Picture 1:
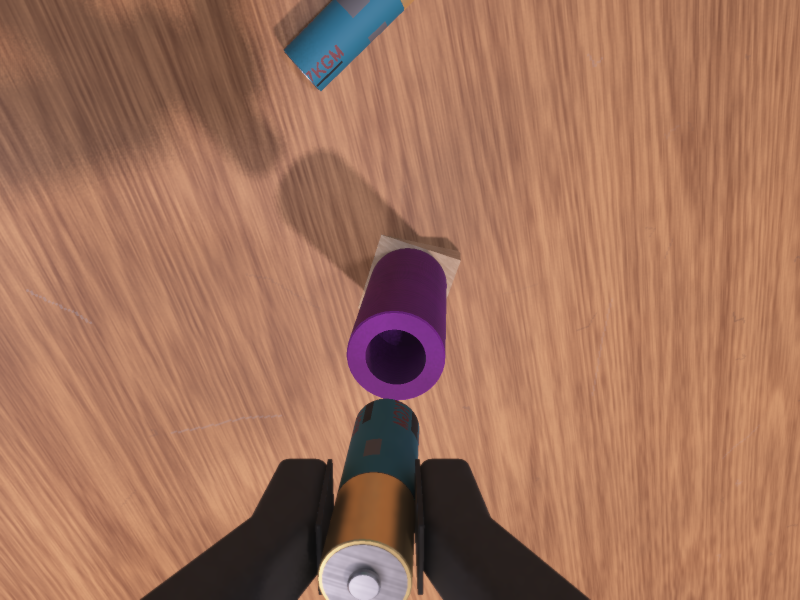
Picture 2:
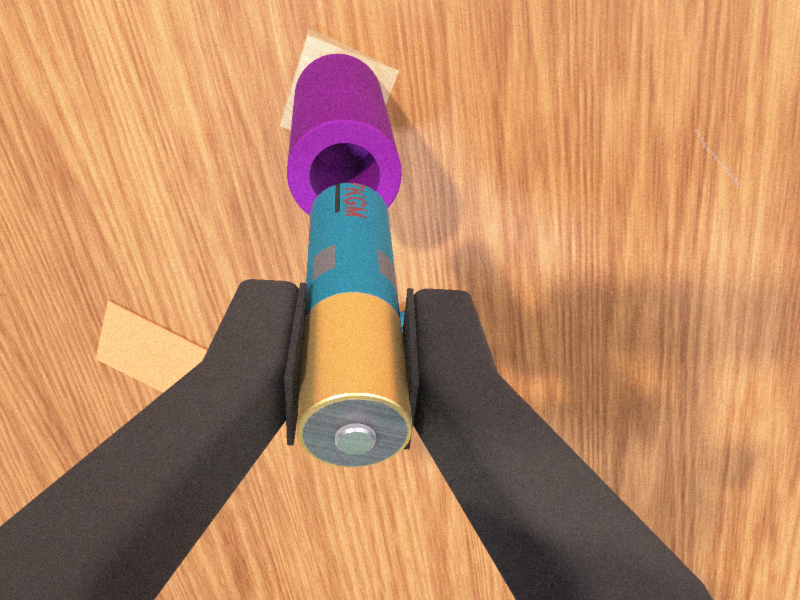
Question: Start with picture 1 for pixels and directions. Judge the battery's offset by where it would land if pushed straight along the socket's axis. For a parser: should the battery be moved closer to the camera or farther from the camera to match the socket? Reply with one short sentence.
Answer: It should be moved closer to the camera.
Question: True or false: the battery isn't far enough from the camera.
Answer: False
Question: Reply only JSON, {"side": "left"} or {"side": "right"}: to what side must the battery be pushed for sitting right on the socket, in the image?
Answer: {"side": "left"}
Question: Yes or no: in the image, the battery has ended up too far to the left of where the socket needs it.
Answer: No
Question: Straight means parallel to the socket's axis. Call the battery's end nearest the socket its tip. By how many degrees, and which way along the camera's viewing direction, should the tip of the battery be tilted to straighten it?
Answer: 5° toward the camera
